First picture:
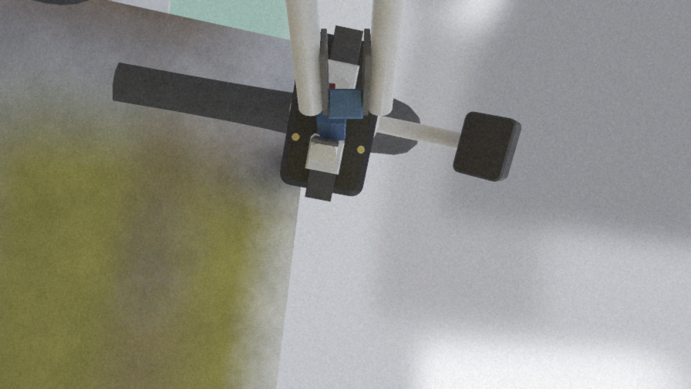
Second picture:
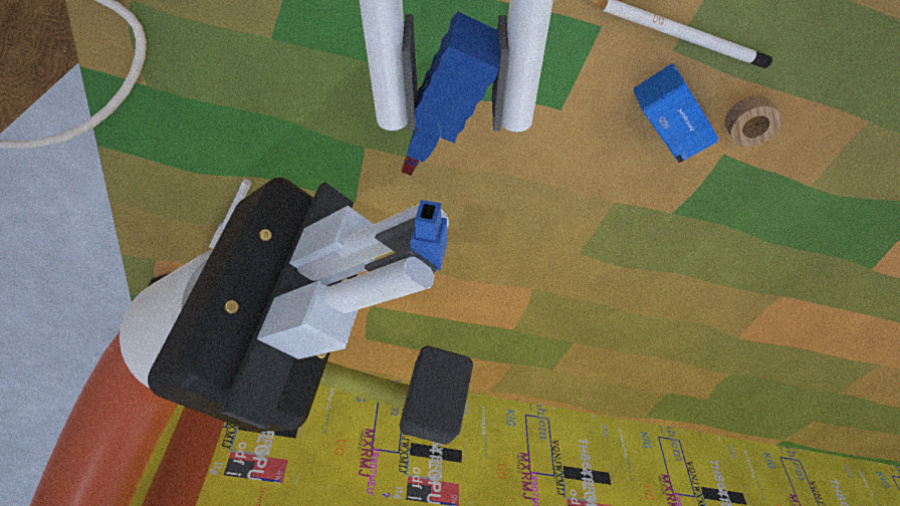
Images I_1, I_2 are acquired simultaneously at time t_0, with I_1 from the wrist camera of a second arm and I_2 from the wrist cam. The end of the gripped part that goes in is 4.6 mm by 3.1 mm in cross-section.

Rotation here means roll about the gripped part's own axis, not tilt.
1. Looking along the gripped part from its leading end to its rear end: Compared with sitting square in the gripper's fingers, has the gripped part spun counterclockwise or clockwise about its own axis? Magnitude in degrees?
9.6 degrees counterclockwise
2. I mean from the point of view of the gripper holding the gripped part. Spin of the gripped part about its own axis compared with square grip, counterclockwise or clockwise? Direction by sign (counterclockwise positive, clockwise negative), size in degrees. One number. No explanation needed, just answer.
-9.6
